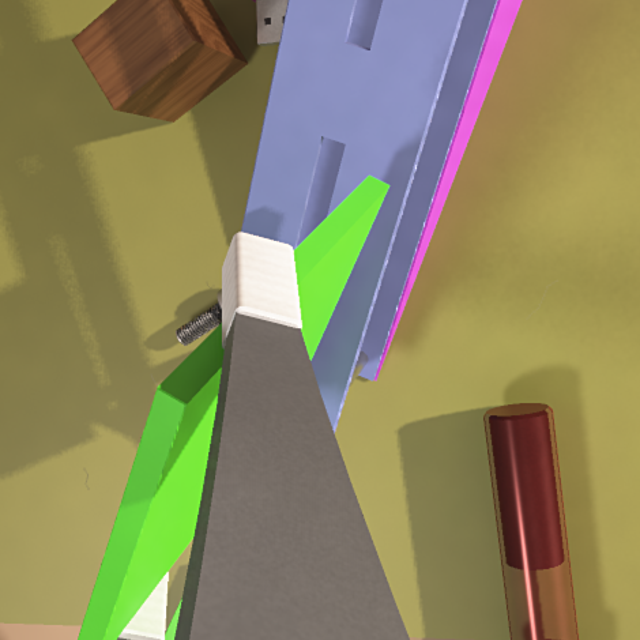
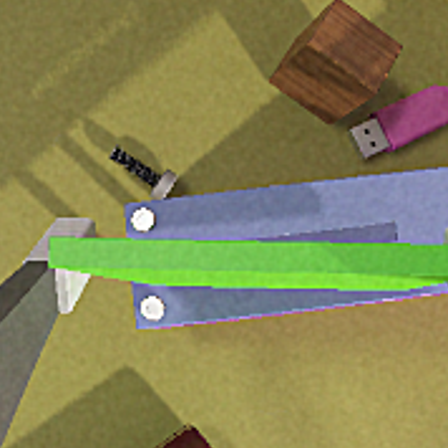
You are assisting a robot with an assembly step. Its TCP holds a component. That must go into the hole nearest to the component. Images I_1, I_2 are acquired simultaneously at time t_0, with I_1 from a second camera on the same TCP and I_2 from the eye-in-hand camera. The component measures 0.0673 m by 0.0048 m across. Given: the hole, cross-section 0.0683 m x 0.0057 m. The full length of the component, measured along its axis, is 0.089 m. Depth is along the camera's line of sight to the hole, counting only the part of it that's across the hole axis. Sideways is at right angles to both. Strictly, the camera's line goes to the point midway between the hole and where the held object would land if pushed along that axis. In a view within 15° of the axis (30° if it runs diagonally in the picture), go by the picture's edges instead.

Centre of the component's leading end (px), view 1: (324, 306)
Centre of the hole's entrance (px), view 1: (299, 276)
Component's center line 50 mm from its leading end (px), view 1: (228, 420)
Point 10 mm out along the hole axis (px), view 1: (283, 292)
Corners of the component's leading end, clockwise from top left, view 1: (369, 174), (390, 185), (287, 414), (270, 404)
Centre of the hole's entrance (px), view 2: (277, 245)
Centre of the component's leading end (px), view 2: (279, 279)
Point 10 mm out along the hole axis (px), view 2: (278, 242)
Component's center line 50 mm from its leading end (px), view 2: (272, 269)
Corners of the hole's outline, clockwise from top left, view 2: (156, 249), (395, 221), (398, 241), (158, 269)
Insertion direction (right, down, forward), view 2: [-0.02, 0.12, 0.99]
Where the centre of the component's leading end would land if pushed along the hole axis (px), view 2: (279, 280)
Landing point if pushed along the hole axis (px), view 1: (336, 292)
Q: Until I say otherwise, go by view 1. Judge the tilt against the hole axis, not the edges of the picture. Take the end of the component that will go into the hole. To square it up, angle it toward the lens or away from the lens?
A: Away from the lens
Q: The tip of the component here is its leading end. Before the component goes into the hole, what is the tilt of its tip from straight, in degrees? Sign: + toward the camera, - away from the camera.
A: +2°
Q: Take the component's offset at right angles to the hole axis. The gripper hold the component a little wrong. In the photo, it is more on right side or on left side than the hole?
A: Right side
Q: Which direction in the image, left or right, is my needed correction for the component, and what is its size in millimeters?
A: Left, 9.0 mm
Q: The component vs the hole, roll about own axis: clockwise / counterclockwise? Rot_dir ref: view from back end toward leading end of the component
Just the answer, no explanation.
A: Clockwise
